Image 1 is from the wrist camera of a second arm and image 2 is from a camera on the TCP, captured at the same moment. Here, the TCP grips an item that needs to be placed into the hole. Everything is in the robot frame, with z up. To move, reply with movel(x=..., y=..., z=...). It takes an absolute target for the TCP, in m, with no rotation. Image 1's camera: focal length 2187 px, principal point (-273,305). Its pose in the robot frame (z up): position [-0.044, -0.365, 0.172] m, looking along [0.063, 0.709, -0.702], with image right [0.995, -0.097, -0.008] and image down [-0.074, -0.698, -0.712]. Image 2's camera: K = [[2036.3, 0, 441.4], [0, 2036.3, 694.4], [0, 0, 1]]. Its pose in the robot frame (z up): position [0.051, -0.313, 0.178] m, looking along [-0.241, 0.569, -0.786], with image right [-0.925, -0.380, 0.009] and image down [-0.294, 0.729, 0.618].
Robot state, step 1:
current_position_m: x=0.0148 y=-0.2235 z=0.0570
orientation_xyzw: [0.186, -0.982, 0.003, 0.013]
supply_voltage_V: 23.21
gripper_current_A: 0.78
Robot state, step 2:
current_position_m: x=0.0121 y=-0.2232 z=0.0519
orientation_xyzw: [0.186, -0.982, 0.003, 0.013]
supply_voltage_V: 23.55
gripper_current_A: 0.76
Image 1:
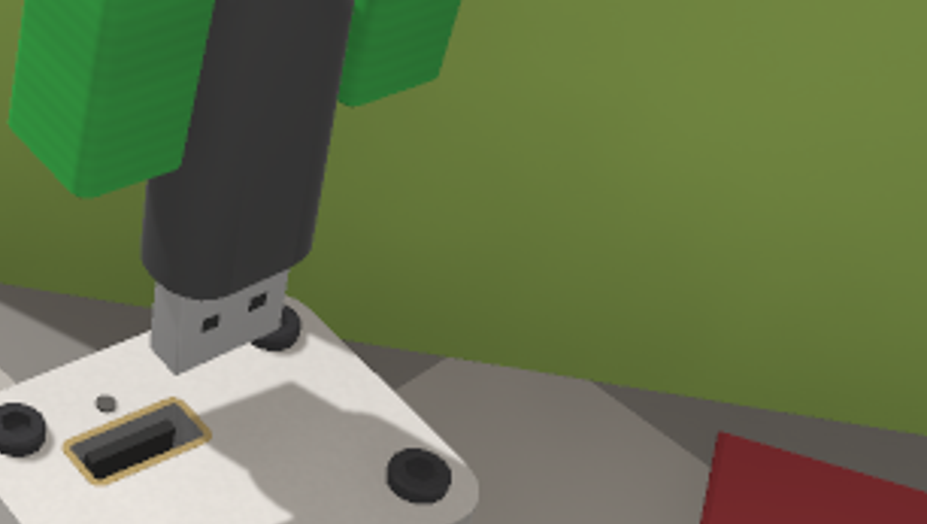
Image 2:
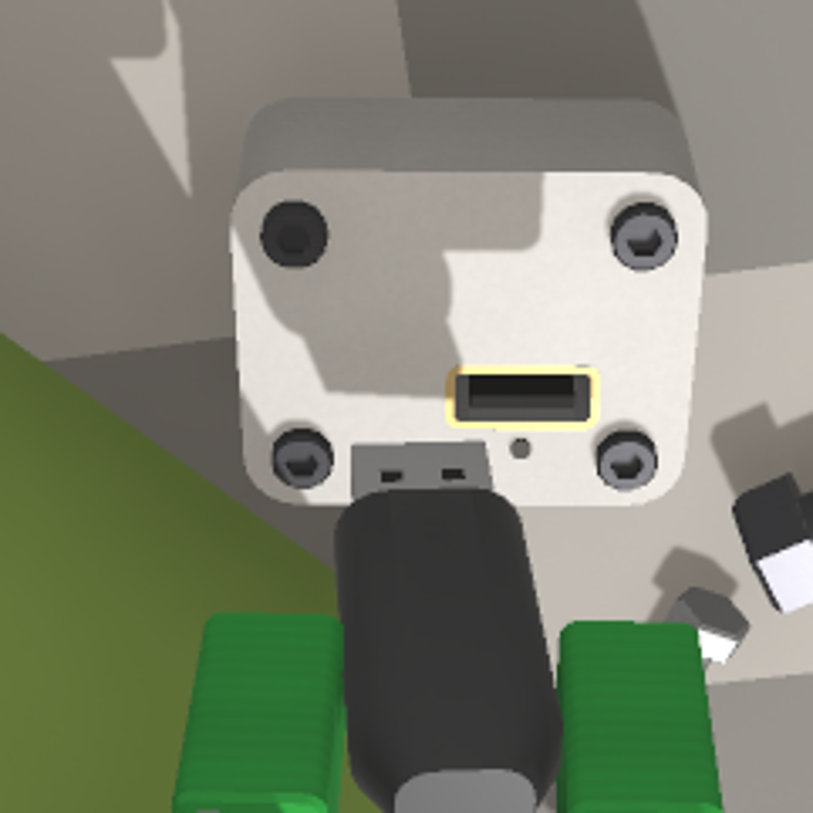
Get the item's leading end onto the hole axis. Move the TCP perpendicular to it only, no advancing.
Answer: movel(x=0.0042, y=-0.2291, z=0.0519)

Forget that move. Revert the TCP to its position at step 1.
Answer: movel(x=0.0148, y=-0.2235, z=0.0570)
